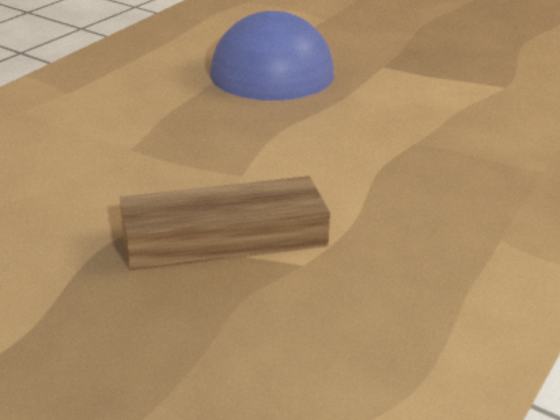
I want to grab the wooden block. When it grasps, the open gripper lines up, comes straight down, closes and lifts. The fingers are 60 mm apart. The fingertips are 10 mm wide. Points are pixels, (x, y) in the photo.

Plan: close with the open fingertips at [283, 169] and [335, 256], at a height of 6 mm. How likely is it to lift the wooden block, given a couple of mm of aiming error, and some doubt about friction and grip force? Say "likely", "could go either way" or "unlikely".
likely
